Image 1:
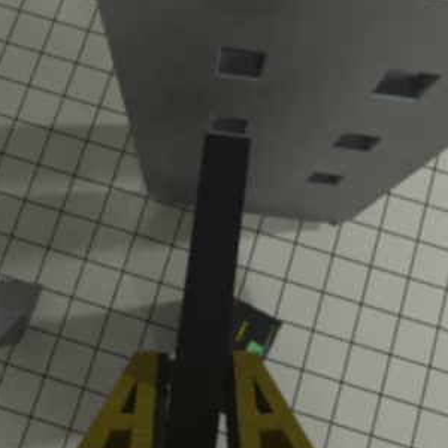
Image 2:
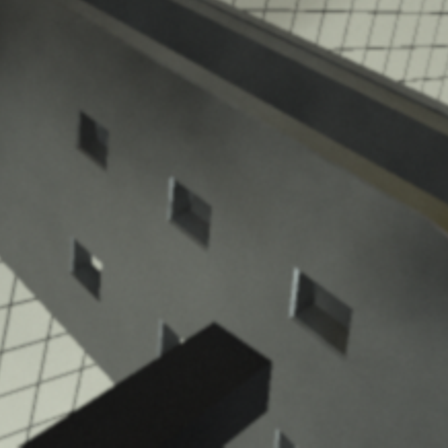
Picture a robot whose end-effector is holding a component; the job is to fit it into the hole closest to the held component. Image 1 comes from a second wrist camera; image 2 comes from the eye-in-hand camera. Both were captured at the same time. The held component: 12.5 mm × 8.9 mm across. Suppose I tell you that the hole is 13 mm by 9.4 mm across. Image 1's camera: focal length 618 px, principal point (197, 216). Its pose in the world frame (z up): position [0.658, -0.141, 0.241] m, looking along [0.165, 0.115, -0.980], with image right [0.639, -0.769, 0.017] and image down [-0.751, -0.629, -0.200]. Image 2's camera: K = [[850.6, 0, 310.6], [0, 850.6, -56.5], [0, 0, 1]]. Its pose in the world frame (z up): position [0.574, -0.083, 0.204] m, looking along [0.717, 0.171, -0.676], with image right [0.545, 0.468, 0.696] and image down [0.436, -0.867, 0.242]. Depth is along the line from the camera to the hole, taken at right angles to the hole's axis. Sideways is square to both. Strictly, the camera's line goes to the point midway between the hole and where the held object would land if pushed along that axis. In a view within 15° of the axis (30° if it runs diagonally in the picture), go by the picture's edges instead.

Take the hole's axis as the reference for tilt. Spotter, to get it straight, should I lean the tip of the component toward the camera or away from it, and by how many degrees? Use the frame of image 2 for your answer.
Toward the camera, 4°
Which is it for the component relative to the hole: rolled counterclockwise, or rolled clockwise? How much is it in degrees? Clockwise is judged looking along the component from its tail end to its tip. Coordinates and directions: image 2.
1° counterclockwise
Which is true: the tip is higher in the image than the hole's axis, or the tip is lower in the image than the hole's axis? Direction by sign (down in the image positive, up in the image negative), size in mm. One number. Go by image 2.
0.9
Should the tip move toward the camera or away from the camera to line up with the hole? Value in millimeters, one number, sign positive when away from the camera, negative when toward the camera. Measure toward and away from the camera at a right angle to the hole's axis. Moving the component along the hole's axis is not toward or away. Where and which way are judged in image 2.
2.0
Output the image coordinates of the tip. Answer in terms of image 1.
(226, 147)
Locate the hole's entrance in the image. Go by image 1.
(241, 65)
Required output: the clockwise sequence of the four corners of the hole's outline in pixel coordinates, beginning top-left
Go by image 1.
(220, 47), (267, 53), (259, 80), (217, 75)
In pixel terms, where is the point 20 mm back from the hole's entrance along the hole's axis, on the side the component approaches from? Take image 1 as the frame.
(229, 155)
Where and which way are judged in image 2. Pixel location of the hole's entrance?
(319, 313)
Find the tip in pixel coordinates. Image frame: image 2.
(243, 363)
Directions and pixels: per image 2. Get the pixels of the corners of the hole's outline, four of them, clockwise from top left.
(296, 271), (349, 310), (343, 357), (291, 316)
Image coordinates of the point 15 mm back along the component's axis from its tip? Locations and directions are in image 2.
(171, 415)
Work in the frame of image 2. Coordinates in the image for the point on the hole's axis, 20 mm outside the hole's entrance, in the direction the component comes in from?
(230, 363)
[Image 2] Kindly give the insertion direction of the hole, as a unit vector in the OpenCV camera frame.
[0.71, -0.09, 0.70]
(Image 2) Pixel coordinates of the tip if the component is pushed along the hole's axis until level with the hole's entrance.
(328, 315)
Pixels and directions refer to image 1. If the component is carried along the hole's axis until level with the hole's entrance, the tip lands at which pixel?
(237, 60)
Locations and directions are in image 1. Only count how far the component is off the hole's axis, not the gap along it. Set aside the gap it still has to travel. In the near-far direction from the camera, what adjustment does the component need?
Move it farther from the camera.
